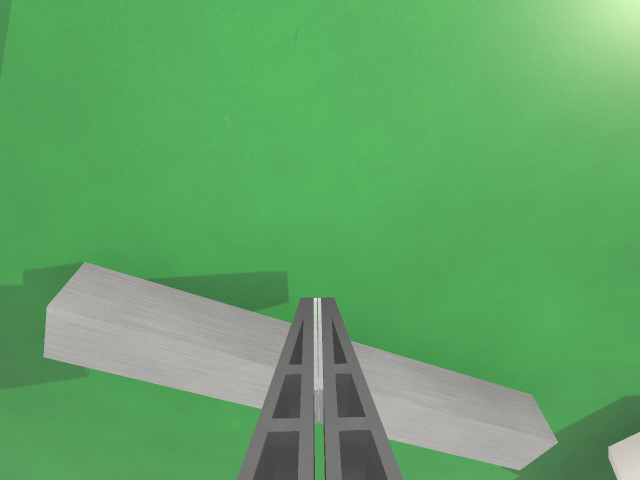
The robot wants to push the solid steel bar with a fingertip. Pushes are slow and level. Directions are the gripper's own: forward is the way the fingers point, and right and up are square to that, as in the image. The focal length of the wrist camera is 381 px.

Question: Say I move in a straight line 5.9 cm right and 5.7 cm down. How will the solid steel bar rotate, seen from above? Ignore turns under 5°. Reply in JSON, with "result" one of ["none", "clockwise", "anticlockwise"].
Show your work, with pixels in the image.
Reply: The push goes from (317, 314) to (479, 427).
In the image, it goes mostly right.
The center of mass is at (329, 379). Projected to the push's height, it's at (329, 391).
The push's line passes above the center of mass.
Pushing right, above the center of mass, turns it clockwise.
Answer: {"result": "clockwise"}
